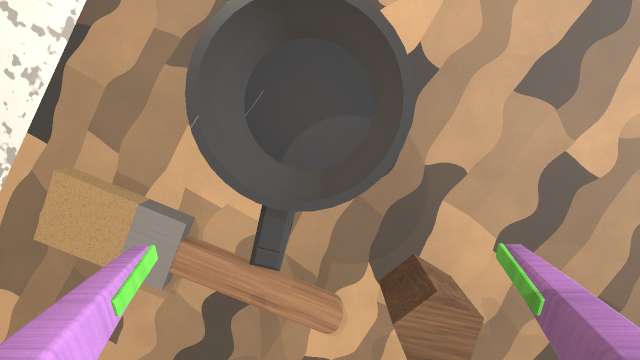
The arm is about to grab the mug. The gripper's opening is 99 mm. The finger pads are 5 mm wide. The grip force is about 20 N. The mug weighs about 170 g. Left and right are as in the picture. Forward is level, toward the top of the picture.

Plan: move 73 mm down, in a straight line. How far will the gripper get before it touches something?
All the way

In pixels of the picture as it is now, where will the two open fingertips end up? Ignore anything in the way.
[223, 197] and [428, 196]

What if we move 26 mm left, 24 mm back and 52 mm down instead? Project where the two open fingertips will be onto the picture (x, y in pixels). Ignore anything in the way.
[153, 261] and [378, 260]

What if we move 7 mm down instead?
[167, 243] and [486, 241]

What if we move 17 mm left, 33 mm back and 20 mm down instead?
[141, 319] and [416, 318]

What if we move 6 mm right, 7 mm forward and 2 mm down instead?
[177, 228] and [514, 226]

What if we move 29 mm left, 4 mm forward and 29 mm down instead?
[113, 212] and [382, 210]

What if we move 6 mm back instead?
[158, 272] and [494, 270]

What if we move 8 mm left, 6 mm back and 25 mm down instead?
[166, 243] and [440, 241]

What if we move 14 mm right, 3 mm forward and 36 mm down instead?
[233, 211] and [492, 210]
